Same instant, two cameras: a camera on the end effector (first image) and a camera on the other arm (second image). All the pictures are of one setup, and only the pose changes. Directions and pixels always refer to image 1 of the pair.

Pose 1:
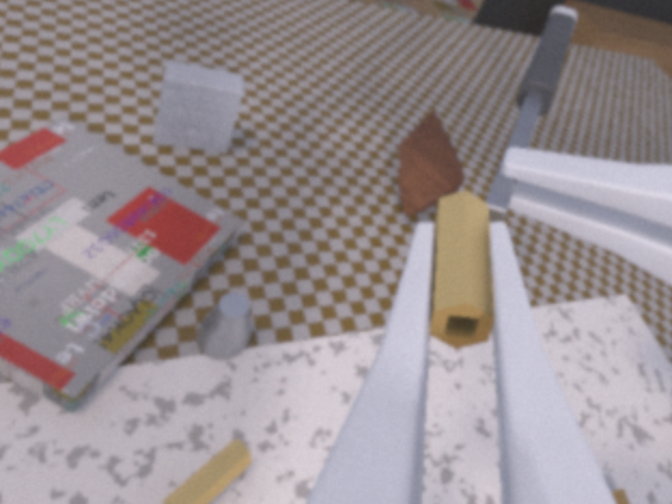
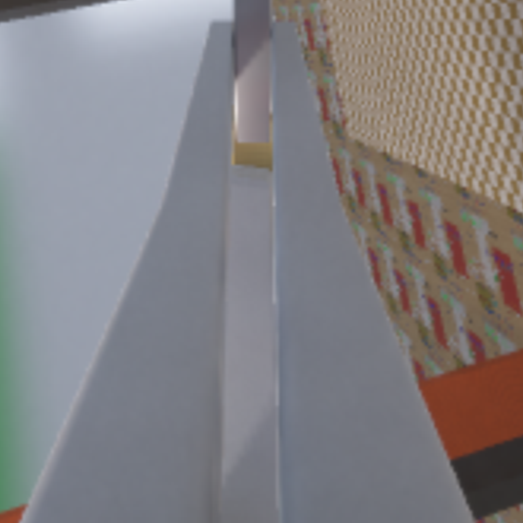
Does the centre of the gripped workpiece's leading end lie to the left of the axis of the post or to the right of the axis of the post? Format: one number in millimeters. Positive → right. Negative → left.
-8.4
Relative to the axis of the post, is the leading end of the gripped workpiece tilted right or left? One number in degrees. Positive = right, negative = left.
-15

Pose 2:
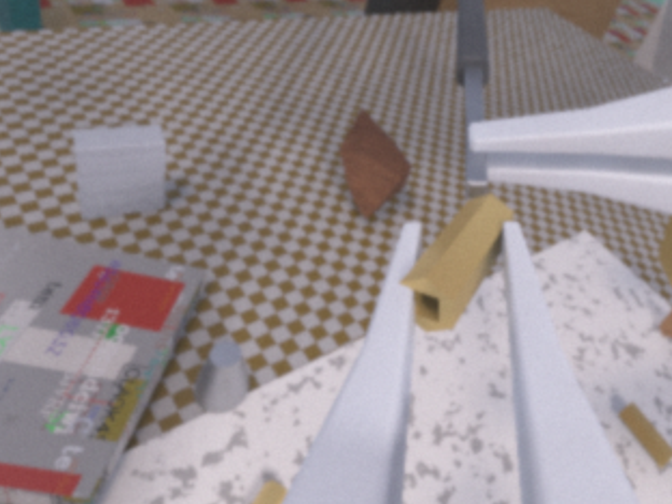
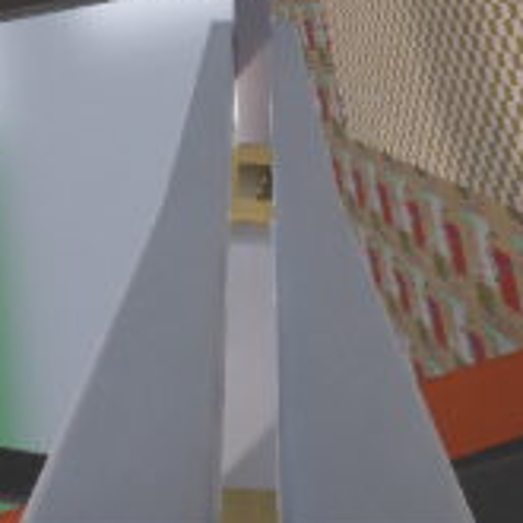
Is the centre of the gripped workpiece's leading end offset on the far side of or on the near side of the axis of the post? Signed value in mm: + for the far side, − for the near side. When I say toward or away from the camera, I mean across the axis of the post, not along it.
0.6
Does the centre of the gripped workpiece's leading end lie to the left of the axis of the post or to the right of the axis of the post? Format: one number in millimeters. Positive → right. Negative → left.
3.4
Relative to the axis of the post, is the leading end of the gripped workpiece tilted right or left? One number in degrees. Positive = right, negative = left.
23
